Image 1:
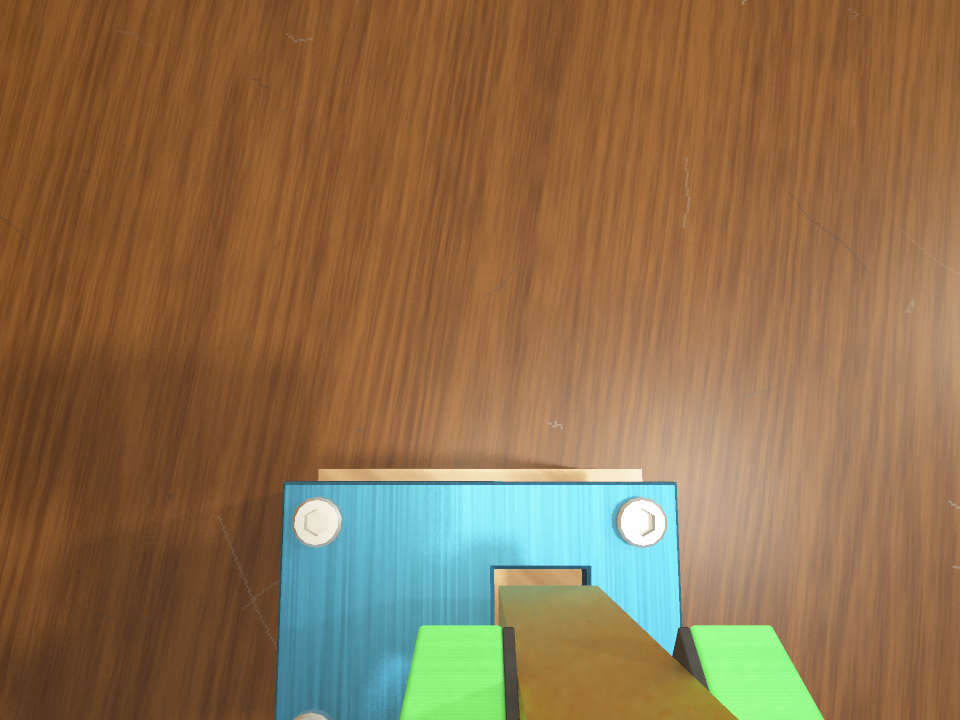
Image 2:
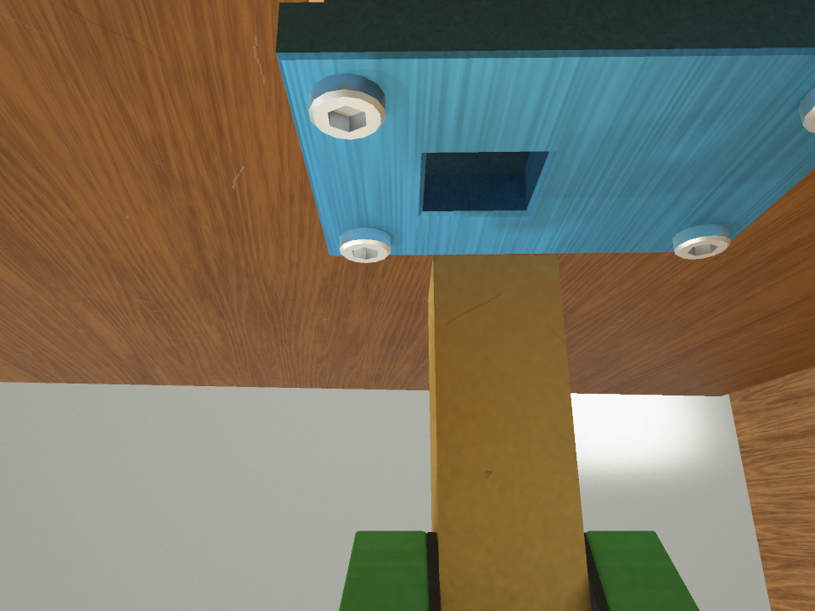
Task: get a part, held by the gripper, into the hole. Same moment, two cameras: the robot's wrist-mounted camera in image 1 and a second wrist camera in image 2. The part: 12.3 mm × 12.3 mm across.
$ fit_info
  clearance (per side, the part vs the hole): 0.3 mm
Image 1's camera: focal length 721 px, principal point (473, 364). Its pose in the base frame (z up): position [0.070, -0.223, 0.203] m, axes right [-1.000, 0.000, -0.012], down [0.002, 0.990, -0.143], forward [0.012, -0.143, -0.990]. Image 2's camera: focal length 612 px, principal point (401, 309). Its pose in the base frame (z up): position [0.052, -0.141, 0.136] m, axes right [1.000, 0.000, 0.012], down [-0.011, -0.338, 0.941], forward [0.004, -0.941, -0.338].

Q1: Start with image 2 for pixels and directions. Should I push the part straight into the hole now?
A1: Yes. It's lined up and straight, so slide it straight in.
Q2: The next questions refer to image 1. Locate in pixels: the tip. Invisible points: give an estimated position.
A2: (548, 637)
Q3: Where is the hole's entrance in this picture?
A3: (541, 617)
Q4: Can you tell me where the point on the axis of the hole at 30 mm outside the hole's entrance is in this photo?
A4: (566, 681)
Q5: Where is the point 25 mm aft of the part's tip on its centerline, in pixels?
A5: (578, 703)
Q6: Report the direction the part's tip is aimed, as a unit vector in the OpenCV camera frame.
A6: [0.00, 0.14, 0.99]
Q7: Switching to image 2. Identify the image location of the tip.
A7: (487, 279)
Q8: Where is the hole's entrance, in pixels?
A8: (481, 187)
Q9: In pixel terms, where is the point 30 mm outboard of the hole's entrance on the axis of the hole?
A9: (498, 454)
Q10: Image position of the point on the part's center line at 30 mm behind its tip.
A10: (502, 582)
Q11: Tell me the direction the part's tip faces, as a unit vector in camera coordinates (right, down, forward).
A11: [0.00, -0.94, 0.34]
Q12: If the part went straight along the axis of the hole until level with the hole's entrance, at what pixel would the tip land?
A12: (481, 187)
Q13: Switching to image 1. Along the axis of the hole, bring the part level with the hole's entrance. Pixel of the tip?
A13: (541, 618)
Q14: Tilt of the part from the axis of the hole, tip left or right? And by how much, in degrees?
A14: Left, 1°
